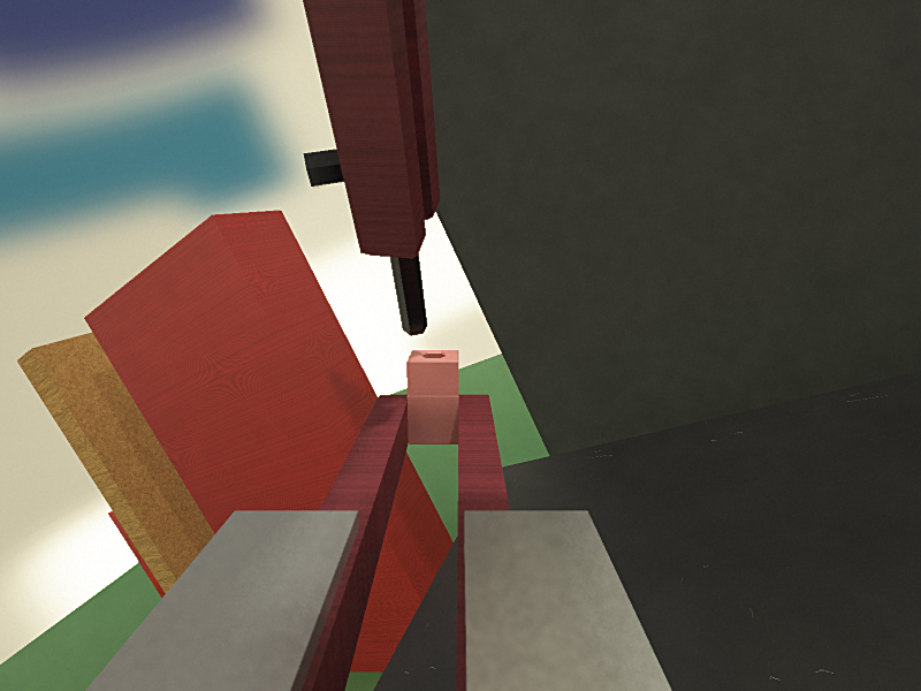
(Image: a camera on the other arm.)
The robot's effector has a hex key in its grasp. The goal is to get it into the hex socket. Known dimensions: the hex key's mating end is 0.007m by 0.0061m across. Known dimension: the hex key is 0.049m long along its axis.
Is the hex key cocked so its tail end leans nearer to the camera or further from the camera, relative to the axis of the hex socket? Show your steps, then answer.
If it were straight, the hex key would be seen about 80° from end-on
It's seen about 48° from end-on
Its tail end leans 80 - 48 = 32° nearer to the camera, so its tip points further from the camera
So: Nearer
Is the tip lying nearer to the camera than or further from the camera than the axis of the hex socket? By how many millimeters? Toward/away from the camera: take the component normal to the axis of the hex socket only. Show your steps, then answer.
Tip at (415,328), hex socket at (433,354)
Gap along the axis ≈ 7.2 mm
Pushed straight in, it lands at (415,354)
Its miss has a component of 0.6 px further from the camera
Scale that way ≈ 0.86 px/mm
Offset = 0.6 / 0.86 = 0.7 mm
So: 0.7 mm further
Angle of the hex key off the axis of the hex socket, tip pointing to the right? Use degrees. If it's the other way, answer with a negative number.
5
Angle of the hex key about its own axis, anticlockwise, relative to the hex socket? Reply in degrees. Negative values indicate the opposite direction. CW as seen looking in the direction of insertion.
14
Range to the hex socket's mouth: 12.4 cm
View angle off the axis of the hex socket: 76 degrees
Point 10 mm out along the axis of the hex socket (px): (433,318)
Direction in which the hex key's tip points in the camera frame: [0.04, 0.71, 0.70]
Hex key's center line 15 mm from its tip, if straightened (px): (414,273)
